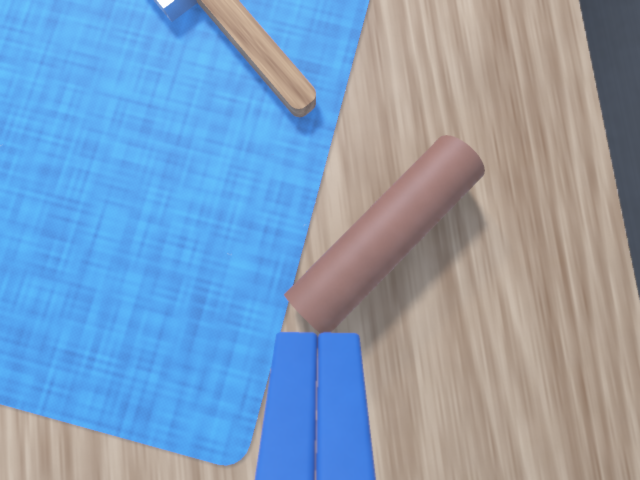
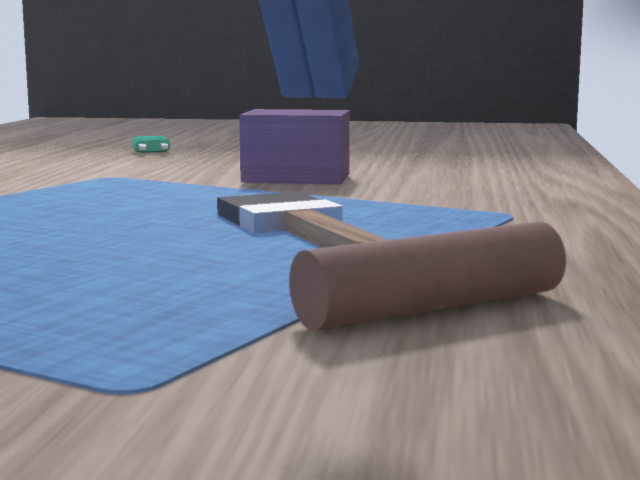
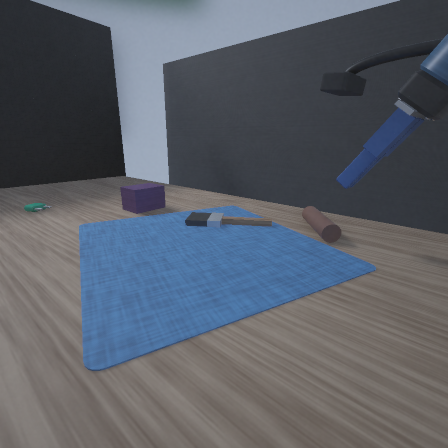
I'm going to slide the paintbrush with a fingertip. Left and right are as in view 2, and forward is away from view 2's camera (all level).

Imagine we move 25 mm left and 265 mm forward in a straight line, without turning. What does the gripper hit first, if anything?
Nothing
